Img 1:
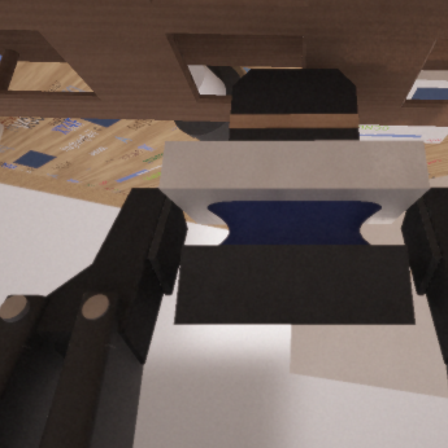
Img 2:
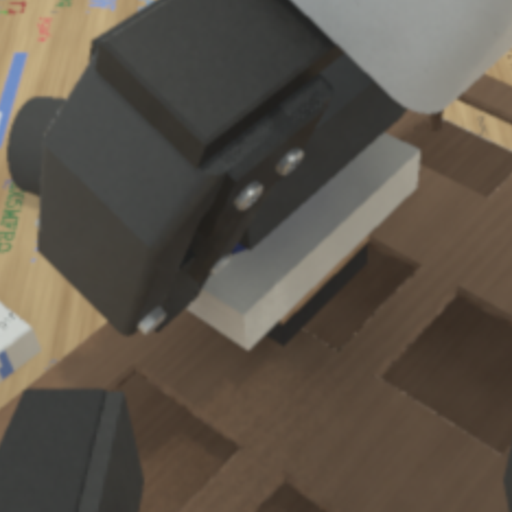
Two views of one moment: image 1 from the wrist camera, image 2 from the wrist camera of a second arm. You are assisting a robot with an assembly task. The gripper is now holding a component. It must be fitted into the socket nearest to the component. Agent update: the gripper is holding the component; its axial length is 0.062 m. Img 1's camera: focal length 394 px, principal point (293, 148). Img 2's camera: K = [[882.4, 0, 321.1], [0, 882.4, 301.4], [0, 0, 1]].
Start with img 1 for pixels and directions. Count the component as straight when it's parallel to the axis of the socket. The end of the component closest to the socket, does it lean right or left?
It leans left.

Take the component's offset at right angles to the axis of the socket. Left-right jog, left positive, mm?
15 mm

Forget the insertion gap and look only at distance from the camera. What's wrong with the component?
Too far from the camera.

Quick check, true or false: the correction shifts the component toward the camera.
True
